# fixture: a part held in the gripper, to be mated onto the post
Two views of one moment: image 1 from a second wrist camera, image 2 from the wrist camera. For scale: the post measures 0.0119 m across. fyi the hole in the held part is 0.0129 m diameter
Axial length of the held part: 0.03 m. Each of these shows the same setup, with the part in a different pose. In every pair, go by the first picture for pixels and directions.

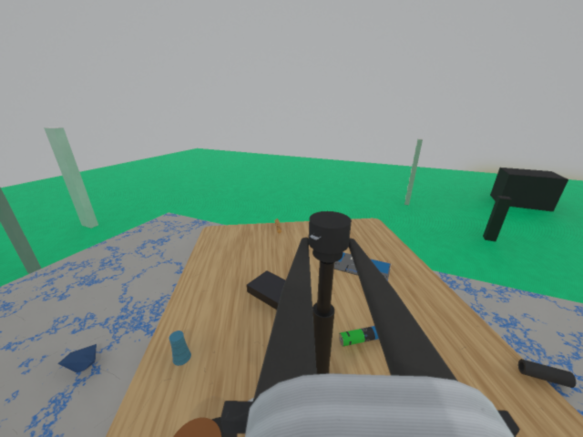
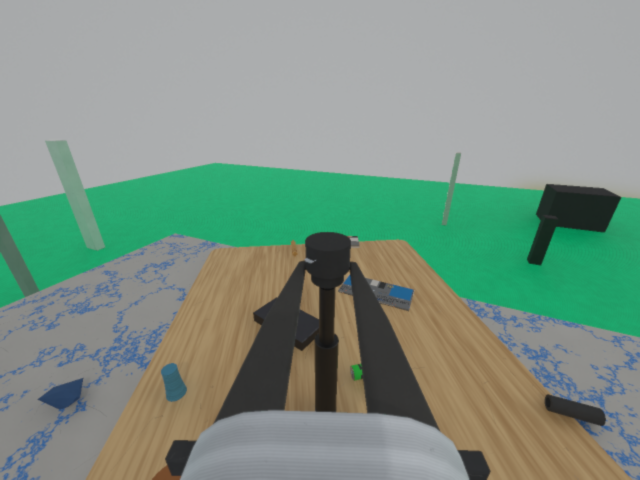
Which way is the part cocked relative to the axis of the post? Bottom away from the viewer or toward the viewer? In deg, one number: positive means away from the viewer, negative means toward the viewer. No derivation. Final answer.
0

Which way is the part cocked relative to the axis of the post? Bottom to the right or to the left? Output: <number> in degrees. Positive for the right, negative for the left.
0

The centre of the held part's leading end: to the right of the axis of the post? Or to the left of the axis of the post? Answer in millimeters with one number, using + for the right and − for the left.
0.0

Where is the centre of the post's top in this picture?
(327, 260)

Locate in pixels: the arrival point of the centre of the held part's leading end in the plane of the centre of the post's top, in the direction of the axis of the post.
(327, 259)

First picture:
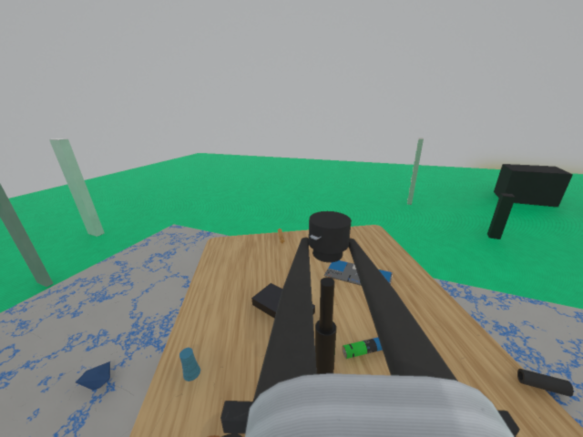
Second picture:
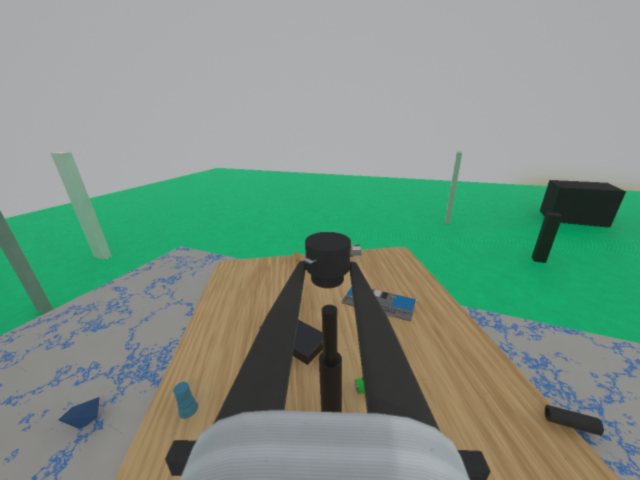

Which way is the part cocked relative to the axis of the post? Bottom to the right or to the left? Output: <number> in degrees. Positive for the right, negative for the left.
-2

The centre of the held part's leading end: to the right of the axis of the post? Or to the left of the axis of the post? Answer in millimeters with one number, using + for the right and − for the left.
-0.8

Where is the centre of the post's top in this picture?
(327, 281)

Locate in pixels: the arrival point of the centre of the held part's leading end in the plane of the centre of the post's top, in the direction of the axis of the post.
(326, 282)

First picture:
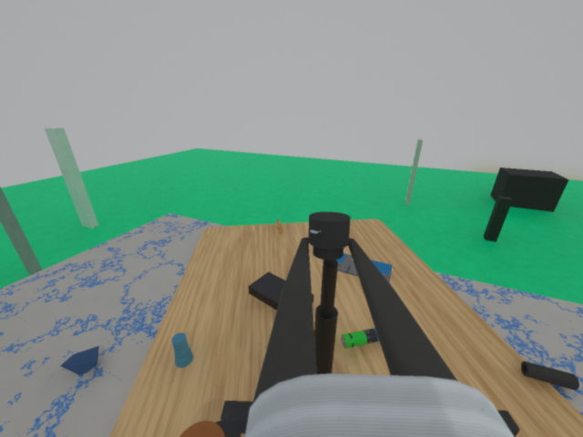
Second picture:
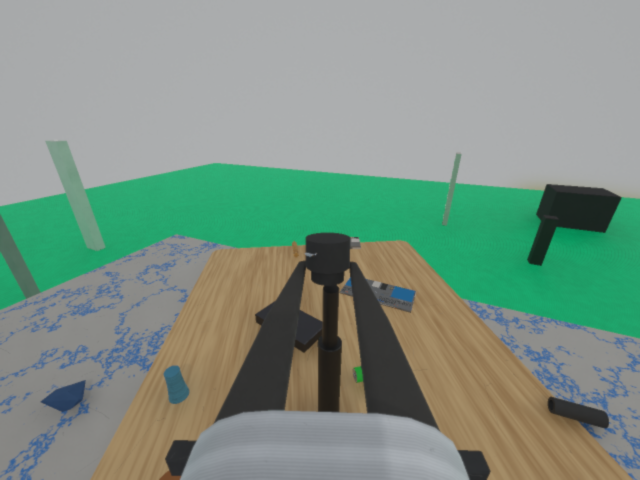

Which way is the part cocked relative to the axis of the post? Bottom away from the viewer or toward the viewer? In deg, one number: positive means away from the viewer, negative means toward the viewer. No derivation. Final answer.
-10

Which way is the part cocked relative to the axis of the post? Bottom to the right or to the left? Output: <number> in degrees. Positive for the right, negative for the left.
2

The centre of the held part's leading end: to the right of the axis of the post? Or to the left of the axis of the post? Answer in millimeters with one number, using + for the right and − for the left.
-2.5

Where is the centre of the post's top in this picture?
(330, 262)

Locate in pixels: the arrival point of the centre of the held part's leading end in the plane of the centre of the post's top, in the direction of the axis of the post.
(327, 262)

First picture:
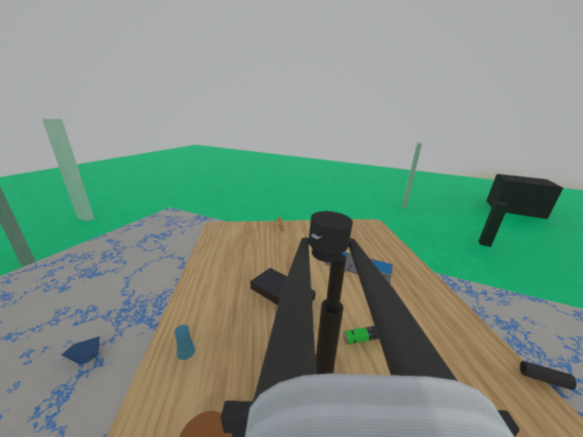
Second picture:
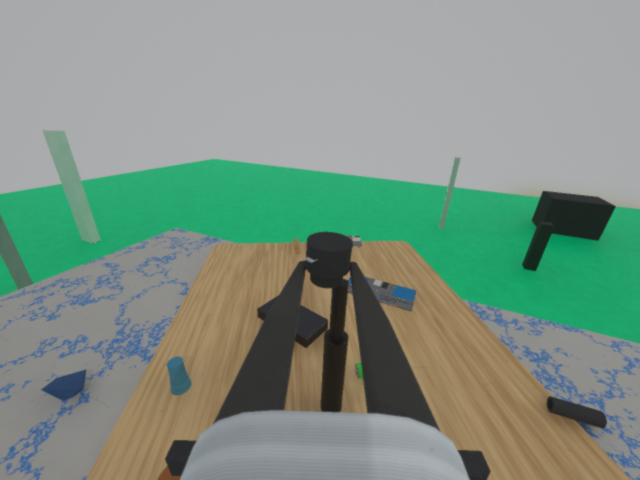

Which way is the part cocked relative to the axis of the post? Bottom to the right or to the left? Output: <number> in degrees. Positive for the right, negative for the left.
-2

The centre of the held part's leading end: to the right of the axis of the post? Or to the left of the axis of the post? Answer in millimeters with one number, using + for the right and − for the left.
-9.9

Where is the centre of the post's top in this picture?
(338, 257)

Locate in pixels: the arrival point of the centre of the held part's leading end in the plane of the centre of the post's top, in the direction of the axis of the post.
(326, 257)

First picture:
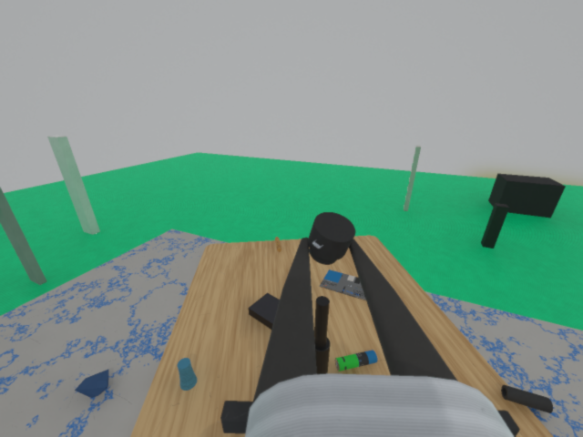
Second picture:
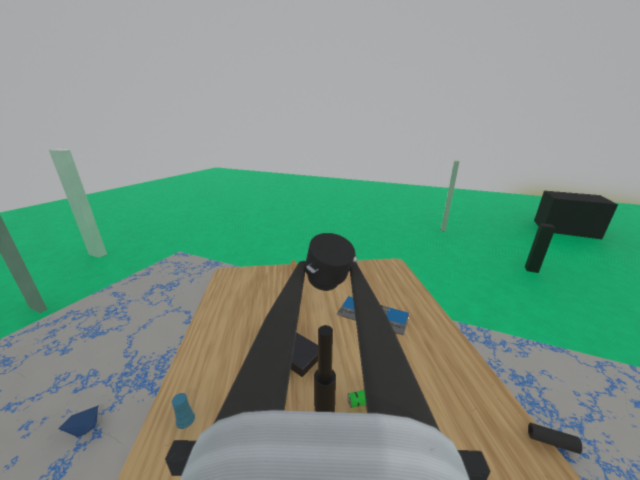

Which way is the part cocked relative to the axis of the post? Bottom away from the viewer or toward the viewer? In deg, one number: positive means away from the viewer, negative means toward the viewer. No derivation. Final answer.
16

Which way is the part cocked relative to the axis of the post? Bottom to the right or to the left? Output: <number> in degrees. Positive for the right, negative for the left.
-13

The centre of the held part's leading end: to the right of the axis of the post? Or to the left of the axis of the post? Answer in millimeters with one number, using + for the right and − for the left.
-1.9

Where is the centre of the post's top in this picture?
(322, 300)

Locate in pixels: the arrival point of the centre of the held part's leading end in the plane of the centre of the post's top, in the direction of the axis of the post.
(320, 300)
